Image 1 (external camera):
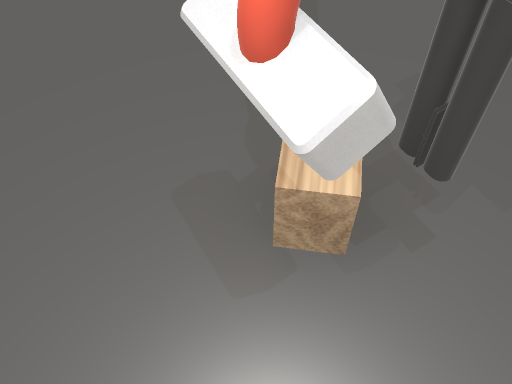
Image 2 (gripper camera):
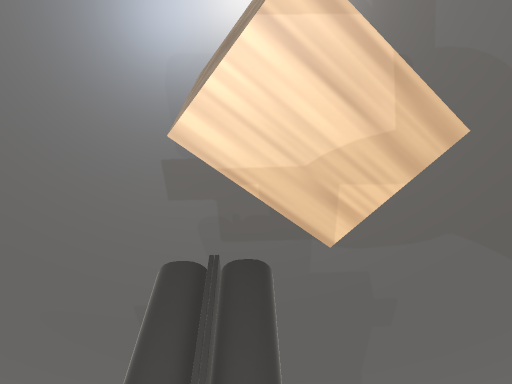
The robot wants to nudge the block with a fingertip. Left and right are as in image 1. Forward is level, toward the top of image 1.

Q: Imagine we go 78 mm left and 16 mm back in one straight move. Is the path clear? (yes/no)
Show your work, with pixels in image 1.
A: Path of the gripper's tip: (424, 160) to (236, 193)
Height above the table: 37 mm to 37 mm
After 18 mm, a finger hits the block at (361, 140).
Answer: no
